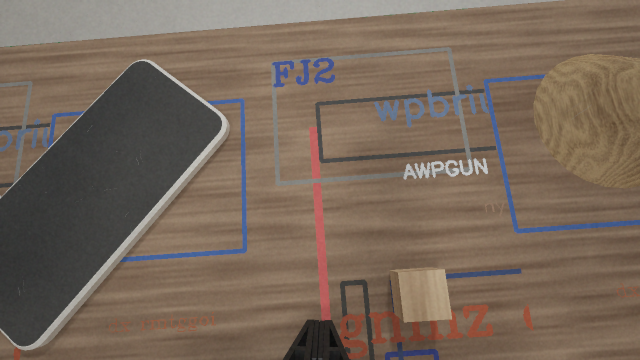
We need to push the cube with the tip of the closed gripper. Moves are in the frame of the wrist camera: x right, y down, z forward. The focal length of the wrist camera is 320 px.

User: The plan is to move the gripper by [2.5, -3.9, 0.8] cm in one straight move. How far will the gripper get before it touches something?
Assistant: All the way

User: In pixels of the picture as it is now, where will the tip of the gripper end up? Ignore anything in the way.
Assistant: [373, 237]

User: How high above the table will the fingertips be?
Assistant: 1.6 cm

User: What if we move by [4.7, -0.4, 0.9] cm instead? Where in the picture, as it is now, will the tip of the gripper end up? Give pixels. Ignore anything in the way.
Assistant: [422, 314]

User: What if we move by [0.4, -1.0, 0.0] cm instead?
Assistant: [328, 308]
